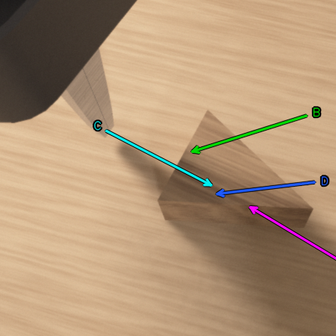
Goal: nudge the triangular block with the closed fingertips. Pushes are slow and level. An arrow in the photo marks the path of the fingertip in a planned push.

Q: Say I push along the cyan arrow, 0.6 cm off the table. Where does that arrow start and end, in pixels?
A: From [106, 130] to [210, 185]

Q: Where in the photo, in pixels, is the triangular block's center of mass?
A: [225, 182]

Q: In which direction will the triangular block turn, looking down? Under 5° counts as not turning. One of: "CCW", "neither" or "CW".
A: neither
